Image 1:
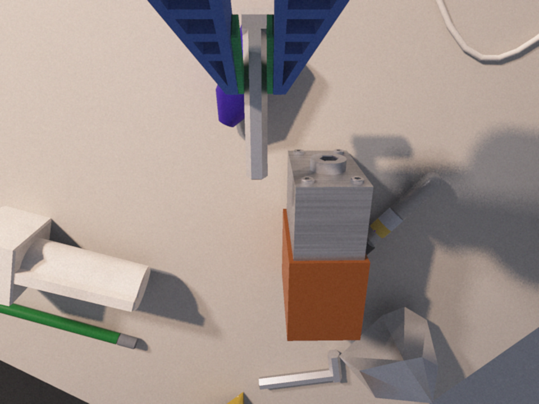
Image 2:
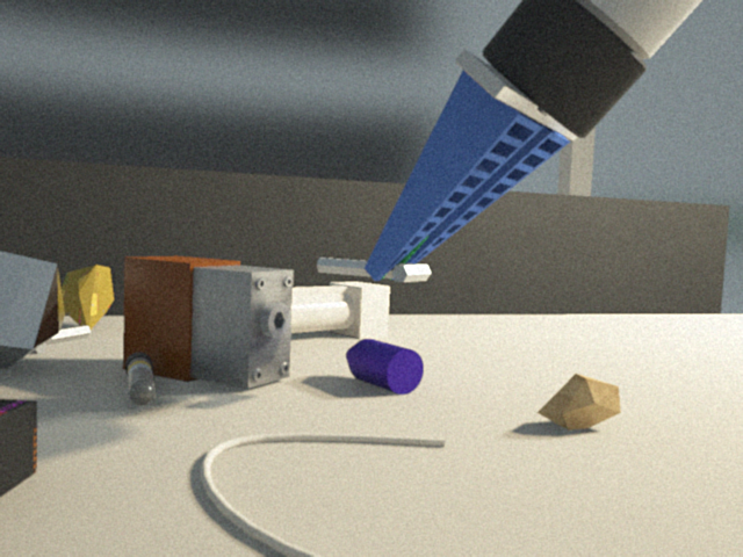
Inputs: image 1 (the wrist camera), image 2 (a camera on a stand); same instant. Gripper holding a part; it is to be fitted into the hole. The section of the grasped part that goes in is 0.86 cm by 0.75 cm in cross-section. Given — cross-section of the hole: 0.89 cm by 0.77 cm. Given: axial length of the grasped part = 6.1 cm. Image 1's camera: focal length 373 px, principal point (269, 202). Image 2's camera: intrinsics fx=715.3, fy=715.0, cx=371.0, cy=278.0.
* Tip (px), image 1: (257, 177)
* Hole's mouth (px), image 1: (328, 158)
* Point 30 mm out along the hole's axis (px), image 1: (332, 91)
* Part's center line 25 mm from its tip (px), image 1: (256, 114)
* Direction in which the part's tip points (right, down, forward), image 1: [0.00, 0.91, 0.40]
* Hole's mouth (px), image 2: (279, 320)
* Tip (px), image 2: (320, 264)
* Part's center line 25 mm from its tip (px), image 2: (362, 268)
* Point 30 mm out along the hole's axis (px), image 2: (332, 327)
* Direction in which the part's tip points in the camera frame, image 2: [-0.87, -0.08, 0.49]
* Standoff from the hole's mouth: 0.2 mm
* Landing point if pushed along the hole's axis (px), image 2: (320, 264)
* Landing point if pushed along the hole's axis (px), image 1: (257, 177)
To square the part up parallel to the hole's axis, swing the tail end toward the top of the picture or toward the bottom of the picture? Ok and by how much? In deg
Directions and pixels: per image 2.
0°
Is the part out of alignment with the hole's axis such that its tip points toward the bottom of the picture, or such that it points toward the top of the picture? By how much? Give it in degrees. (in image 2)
0°
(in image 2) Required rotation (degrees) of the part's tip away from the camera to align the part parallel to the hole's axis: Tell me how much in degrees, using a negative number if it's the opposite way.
0
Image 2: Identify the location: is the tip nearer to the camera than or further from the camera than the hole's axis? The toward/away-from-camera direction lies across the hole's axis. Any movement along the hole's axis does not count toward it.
Further
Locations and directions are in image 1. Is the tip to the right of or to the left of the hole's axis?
Left
